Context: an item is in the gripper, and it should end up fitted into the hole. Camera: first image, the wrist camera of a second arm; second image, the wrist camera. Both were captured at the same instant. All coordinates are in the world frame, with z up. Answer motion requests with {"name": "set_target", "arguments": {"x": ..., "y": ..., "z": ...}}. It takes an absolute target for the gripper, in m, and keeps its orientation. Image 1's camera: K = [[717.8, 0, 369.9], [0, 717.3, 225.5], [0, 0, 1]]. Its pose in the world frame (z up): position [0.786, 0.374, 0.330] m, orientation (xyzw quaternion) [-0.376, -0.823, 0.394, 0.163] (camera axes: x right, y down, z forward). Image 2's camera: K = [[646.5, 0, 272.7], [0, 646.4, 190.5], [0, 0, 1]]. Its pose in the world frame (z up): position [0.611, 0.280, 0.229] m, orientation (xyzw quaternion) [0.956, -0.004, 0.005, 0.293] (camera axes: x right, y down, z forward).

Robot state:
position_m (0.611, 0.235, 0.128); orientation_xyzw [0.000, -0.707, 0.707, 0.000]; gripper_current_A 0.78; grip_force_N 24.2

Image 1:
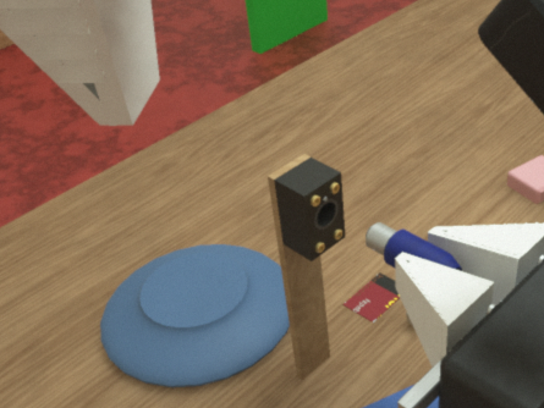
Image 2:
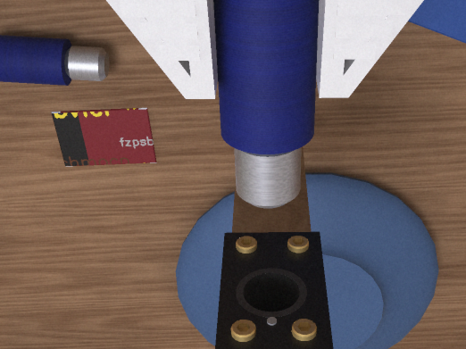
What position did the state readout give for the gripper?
(0.611, 0.235, 0.128)
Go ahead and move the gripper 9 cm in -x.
{"name": "set_target", "arguments": {"x": 0.521, "y": 0.235, "z": 0.128}}
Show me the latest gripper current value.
0.78 A
